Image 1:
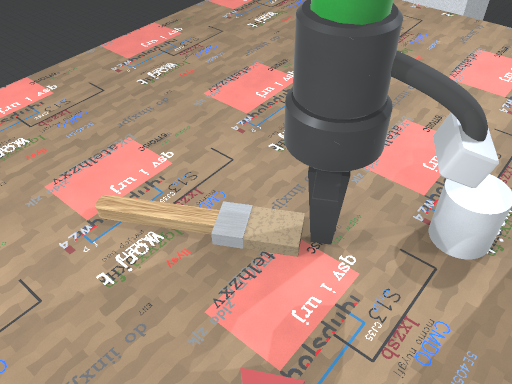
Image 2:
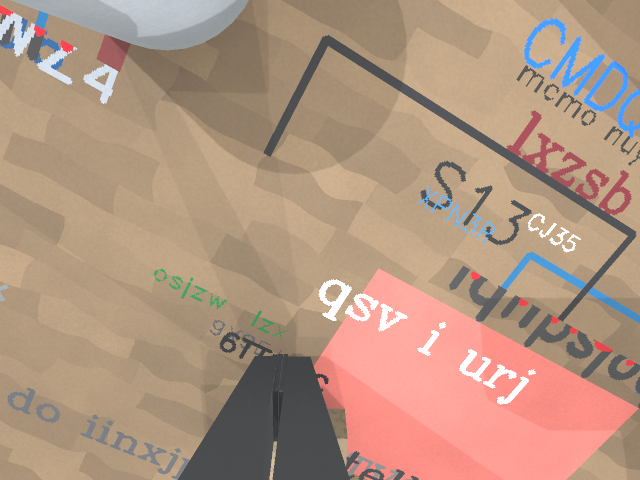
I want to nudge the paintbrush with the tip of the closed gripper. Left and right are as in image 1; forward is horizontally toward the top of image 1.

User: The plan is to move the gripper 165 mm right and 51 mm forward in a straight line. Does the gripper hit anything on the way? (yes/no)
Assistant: yes
